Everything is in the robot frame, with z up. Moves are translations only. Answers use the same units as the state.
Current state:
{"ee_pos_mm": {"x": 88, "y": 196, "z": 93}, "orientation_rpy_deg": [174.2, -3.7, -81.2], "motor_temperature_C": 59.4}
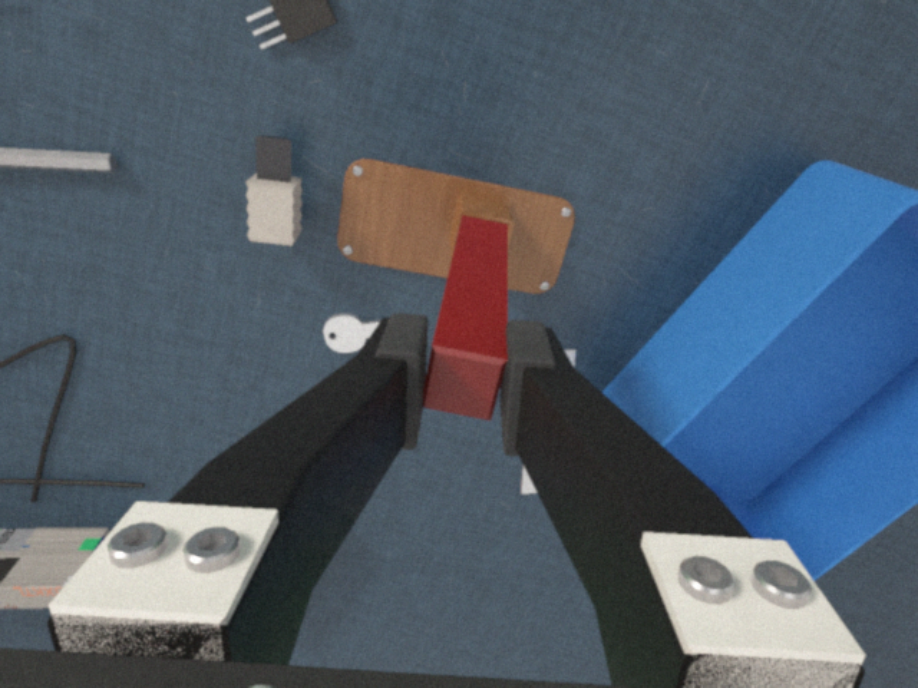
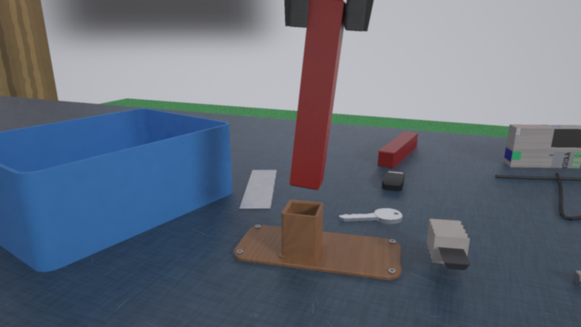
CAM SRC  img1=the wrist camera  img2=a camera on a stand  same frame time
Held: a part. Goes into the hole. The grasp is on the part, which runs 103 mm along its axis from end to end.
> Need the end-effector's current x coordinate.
88

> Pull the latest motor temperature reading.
59.4 C

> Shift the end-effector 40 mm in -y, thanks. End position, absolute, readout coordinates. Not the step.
{"x": 88, "y": 156, "z": 93}
